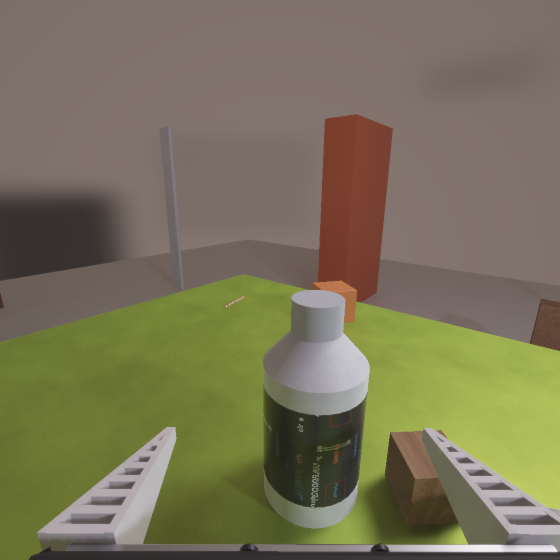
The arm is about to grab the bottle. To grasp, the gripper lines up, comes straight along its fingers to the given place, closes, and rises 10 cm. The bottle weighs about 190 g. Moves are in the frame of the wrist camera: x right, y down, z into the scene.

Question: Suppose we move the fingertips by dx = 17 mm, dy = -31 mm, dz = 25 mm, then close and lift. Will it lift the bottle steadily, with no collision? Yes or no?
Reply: No

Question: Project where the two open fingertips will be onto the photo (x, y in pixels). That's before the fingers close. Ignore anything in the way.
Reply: (223, 349) and (432, 350)

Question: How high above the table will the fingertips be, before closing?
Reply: 97 mm

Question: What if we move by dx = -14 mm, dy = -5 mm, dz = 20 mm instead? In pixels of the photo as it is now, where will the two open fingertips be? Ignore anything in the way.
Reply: (161, 404) and (376, 405)

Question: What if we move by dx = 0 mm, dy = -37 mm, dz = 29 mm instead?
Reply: (193, 336) and (398, 337)

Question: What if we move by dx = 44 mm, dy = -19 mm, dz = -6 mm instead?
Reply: (275, 395) and (532, 396)

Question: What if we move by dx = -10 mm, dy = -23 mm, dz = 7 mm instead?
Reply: (159, 376) and (394, 377)

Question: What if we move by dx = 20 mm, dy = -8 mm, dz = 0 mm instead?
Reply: (220, 414) and (466, 415)

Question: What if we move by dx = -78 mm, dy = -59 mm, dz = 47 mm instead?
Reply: (69, 294) and (255, 296)

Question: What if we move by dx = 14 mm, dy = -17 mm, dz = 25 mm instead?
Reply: (218, 377) and (428, 378)

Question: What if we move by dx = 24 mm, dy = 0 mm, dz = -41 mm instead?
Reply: (208, 497) and (558, 498)
